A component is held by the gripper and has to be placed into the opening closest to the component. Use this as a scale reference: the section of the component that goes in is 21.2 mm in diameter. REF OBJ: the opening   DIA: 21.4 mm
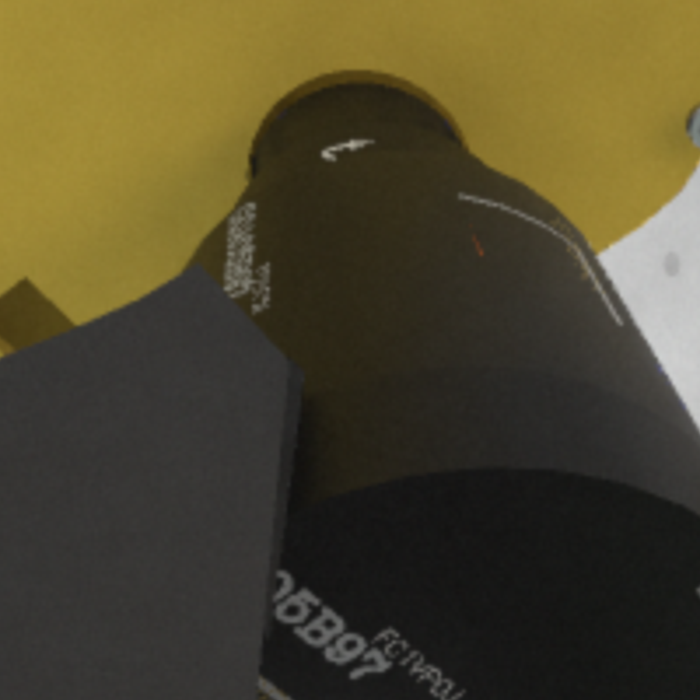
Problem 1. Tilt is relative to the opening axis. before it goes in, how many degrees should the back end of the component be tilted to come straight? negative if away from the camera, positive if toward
-3°
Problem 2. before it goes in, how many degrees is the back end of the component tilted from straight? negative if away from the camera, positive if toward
+3°
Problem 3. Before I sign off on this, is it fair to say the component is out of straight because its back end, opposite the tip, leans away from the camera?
No
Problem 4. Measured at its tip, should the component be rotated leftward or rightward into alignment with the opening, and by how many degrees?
Rightward, 4°
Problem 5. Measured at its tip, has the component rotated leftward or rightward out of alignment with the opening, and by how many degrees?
Leftward, 4°
